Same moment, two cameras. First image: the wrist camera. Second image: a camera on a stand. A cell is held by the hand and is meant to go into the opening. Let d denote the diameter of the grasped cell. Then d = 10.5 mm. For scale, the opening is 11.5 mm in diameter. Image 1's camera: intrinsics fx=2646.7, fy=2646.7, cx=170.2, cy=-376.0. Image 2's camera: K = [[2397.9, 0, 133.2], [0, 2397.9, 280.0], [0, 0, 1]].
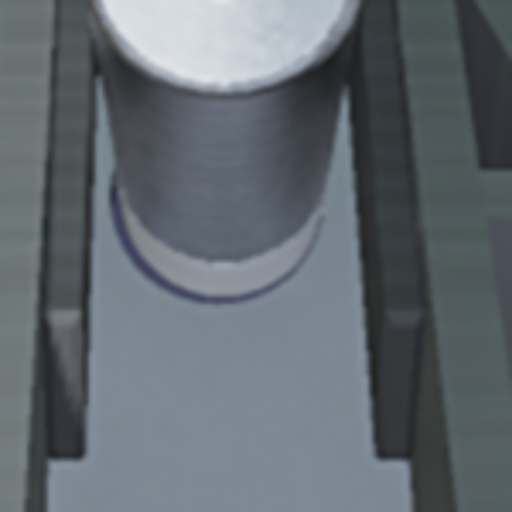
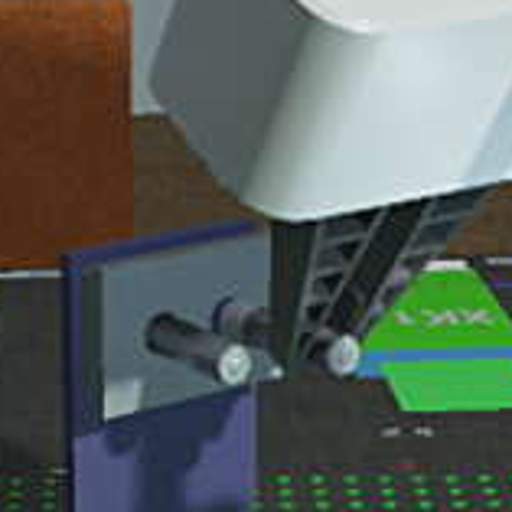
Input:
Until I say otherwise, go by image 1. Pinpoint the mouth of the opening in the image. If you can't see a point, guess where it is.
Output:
(216, 195)
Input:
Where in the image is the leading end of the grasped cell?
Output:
(222, 194)
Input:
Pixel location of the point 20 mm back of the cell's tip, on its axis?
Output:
(223, 105)
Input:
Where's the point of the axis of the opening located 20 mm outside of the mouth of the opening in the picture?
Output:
(223, 92)
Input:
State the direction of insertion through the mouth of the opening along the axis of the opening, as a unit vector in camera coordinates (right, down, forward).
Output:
[0.00, 0.43, 0.90]
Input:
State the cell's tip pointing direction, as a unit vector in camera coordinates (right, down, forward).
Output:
[0.02, 0.40, 0.92]
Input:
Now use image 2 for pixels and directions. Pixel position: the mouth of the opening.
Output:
(227, 318)
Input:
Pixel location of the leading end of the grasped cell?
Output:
(234, 319)
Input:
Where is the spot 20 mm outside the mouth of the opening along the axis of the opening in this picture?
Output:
(274, 337)
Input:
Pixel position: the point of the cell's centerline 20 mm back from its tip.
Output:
(282, 335)
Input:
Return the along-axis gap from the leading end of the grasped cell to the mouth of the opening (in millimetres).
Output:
3.1
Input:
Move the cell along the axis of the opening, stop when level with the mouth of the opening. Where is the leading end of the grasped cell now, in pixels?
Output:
(226, 316)
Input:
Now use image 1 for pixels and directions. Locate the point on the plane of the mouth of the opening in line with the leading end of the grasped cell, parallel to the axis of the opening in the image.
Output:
(221, 208)
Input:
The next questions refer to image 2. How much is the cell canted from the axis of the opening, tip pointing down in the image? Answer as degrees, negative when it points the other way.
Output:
3
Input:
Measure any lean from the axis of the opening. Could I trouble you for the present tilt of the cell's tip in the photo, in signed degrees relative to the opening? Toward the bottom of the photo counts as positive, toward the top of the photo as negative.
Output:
+3°
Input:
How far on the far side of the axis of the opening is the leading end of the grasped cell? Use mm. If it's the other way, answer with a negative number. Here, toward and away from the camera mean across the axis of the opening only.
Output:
-0.5
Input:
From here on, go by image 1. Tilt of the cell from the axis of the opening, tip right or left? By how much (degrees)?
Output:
1° right
